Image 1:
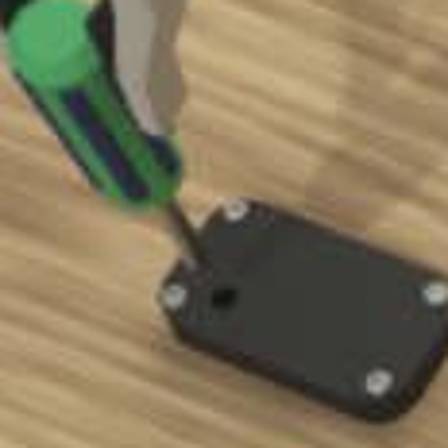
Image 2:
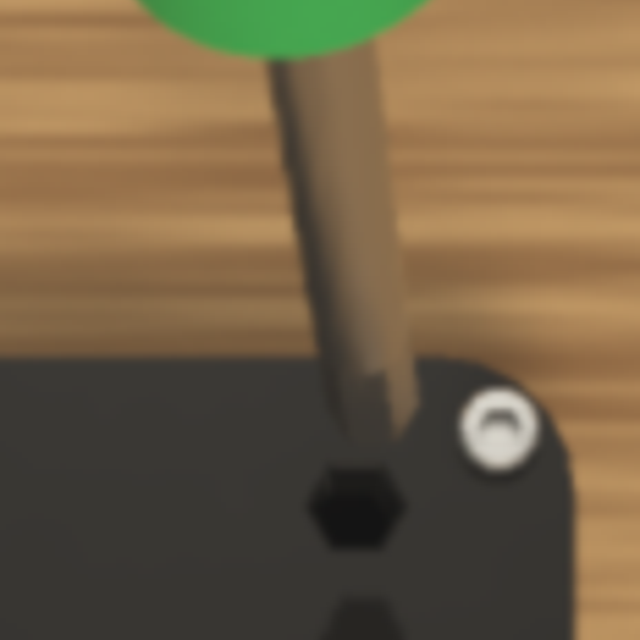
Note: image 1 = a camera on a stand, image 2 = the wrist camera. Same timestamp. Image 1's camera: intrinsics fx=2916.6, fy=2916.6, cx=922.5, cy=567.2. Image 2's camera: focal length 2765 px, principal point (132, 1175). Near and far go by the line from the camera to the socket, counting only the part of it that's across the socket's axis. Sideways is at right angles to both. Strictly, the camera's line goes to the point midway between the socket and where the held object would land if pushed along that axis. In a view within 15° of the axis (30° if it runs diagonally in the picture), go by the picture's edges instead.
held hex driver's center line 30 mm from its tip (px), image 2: (333, 144)
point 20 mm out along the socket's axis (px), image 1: (201, 248)
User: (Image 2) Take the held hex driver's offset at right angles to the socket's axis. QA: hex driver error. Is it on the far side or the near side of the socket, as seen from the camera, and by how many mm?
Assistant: Far side, 1.5 mm
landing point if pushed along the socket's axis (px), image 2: (356, 484)
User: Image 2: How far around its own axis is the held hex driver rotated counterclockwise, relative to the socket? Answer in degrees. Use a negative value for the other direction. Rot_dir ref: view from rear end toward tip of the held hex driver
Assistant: +1
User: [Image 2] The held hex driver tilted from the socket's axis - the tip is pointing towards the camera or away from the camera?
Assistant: towards
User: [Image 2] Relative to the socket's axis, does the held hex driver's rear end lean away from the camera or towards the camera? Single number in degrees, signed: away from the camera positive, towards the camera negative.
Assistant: +8
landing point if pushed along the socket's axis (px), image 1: (220, 302)
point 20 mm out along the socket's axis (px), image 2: (375, 420)
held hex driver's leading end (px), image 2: (373, 409)
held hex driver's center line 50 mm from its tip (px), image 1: (142, 171)
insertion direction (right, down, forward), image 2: [0.02, 0.03, 1.00]
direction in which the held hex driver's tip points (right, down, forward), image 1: [0.00, 0.26, 0.97]
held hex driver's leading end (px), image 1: (200, 260)
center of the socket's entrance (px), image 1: (224, 297)
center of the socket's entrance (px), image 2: (356, 505)
